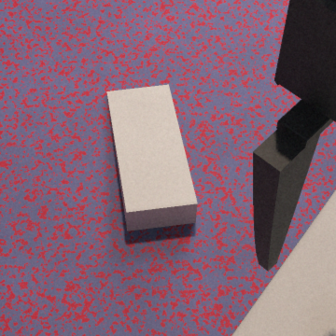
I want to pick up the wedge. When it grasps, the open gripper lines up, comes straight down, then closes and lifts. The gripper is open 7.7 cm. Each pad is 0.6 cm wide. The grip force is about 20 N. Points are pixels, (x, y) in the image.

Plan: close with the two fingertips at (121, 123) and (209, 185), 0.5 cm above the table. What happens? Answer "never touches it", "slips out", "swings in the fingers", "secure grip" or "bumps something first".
bumps something first
